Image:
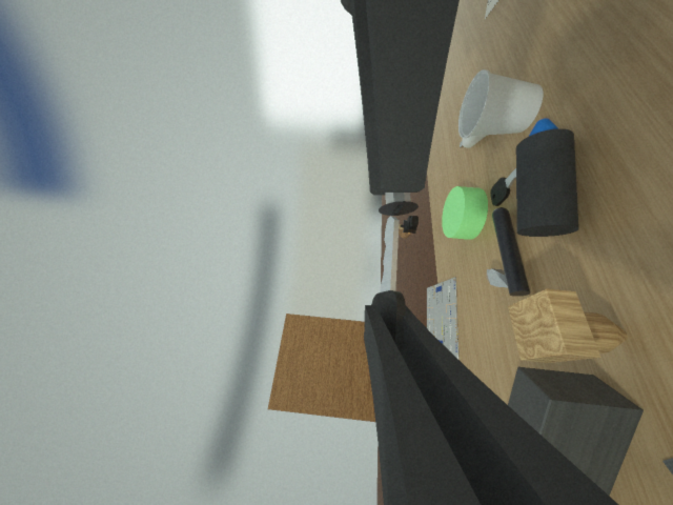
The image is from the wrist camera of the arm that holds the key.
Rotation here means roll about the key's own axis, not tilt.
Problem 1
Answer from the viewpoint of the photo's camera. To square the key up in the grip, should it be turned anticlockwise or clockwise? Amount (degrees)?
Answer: 15.1 degrees anticlockwise
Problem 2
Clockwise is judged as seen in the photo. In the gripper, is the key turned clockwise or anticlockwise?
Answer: clockwise
